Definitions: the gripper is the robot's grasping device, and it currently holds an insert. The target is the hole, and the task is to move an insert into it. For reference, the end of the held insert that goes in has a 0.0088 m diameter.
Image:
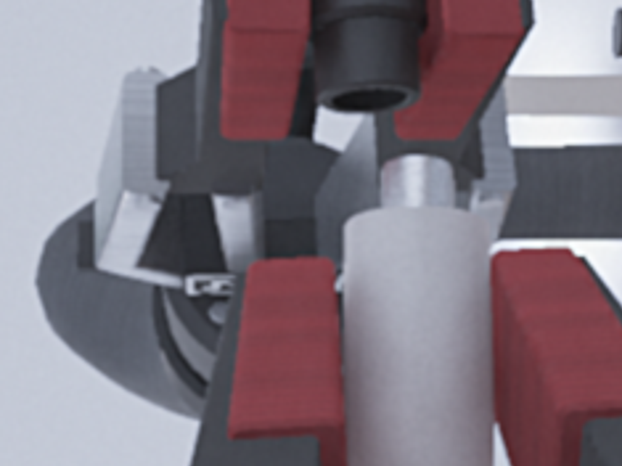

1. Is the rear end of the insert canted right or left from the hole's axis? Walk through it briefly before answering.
Tip at (417, 168)
30 mm back along its center line: (417, 413)
If it were straight, that would be at (434, 414)
The difference has a component of 17.2 px left
At about 8.56 px/mm, that's 17.2 / 8.56 = 2.0 mm
Its rear end leans asin(2.0 / 30) = 4° that way, so its tip points right
=> left
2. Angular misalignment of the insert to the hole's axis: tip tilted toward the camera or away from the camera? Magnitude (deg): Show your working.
If it were straight, the insert would be seen about 77° from end-on
It's seen about 70° from end-on
Its rear end leans 77 - 70 = 7° toward the camera, so its tip points away from the camera
=> away, 7°
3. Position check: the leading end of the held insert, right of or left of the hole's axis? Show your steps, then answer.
Tip at (417, 168), hole at (369, 101)
Gap along the axis ≈ 10.0 mm
Pushed straight in, it lands at (411, 90)
Its miss has a component of 42.9 px right
Scale that way ≈ 7.86 px/mm
Offset = 42.9 / 7.86 = 5.5 mm
=> right
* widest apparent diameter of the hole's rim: 78 px
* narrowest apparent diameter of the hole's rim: 23 px
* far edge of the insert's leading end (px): (417, 179)
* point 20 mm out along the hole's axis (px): (379, 254)
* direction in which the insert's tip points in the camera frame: [0.02, -0.96, 0.27]
